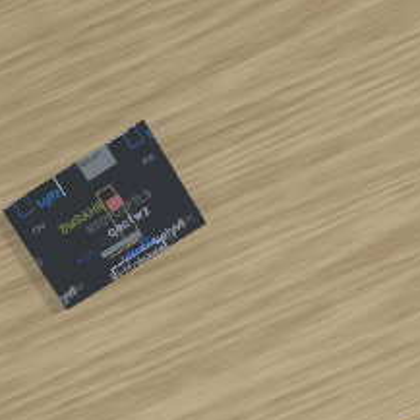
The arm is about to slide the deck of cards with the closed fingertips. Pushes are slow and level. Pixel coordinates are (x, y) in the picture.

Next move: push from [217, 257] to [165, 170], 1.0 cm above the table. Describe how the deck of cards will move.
It slides, and turns counterclockwise by about 40° (seen from above).
